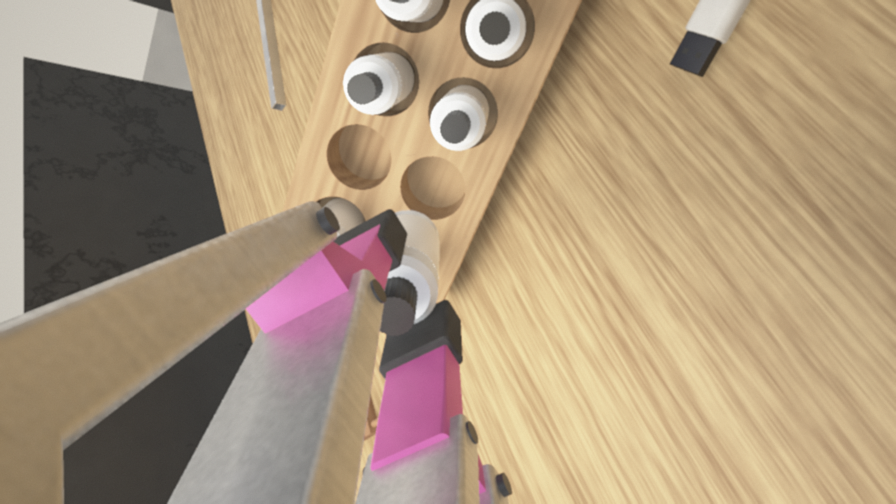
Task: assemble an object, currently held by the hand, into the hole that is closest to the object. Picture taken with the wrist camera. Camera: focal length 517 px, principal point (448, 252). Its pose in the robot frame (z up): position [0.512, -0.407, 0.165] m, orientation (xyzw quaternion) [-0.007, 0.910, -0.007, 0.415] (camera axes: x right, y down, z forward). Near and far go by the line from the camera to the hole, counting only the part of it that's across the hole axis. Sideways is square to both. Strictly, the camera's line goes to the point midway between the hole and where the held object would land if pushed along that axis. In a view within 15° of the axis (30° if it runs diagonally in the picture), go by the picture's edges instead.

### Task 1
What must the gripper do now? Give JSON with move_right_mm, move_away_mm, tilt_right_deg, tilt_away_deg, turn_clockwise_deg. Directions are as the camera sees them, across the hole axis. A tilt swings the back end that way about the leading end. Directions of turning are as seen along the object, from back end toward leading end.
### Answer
{"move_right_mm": 0.0, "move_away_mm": 0.9, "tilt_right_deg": -5, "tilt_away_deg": 5, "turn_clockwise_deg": 0}
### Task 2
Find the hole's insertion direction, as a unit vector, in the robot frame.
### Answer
[0.62, -0.40, -0.67]
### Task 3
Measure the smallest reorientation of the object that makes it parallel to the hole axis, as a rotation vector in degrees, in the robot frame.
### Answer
[1, 6, -3]
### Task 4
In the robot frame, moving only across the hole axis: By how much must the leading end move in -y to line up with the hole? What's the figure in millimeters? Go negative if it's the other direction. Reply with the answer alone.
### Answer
-1
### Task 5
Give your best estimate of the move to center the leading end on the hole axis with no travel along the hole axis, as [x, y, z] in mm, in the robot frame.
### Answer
[0.6, 0.7, 0.1]
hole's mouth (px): (432, 188)
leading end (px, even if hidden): (408, 238)
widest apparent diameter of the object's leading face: 50 px
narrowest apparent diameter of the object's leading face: 47 px
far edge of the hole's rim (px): (419, 216)
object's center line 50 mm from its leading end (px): (395, 305)
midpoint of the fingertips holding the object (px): (397, 283)
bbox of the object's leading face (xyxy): [383, 214, 433, 261]
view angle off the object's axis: 20 degrees
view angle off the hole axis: 18 degrees
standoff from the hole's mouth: 63 mm
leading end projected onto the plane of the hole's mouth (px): (433, 187)
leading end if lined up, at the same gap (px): (407, 240)
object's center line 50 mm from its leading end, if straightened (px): (373, 311)
